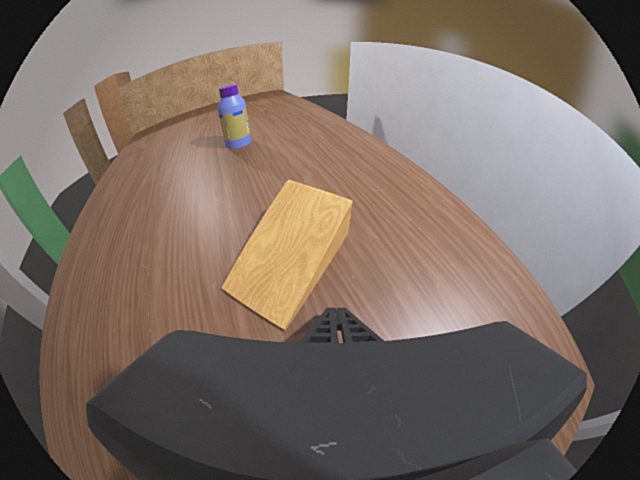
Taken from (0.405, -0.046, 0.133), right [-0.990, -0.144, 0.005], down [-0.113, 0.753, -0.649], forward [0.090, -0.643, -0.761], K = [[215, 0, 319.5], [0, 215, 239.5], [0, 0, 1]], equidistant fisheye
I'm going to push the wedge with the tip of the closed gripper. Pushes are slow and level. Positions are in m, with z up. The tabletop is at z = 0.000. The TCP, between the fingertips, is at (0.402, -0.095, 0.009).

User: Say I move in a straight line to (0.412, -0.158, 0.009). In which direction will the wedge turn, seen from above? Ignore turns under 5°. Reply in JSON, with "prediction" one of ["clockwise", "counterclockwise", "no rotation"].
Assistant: {"prediction": "counterclockwise"}
